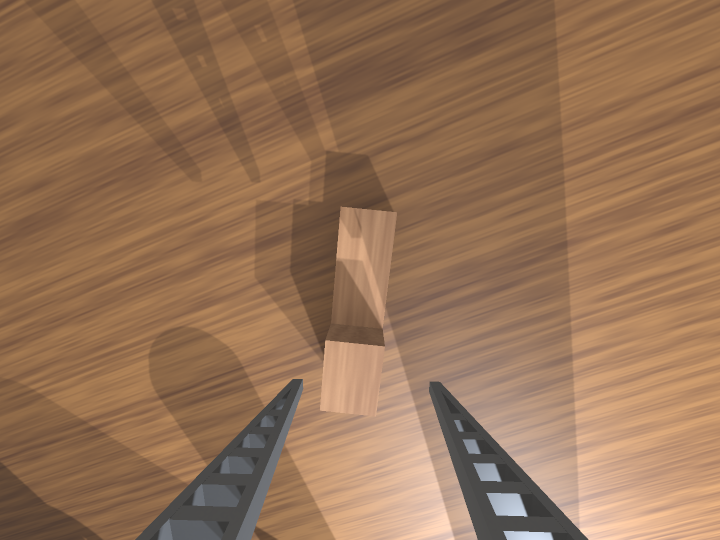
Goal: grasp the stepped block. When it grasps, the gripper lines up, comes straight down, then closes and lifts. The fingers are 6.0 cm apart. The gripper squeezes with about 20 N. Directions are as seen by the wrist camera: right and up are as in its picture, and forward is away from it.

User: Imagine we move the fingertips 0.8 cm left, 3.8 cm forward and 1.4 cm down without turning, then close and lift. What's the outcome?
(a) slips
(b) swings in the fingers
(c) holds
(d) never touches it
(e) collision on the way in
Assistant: c

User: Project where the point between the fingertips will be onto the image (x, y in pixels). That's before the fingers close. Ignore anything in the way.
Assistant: (351, 380)

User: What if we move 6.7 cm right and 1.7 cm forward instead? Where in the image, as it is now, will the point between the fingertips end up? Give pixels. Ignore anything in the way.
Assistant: (488, 371)

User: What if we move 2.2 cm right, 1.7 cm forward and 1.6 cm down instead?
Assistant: (404, 401)

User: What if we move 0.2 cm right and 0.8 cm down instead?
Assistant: (370, 402)

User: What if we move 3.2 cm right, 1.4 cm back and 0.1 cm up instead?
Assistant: (440, 396)

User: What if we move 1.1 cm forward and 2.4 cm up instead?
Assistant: (365, 329)

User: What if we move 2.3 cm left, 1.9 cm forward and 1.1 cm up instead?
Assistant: (322, 349)
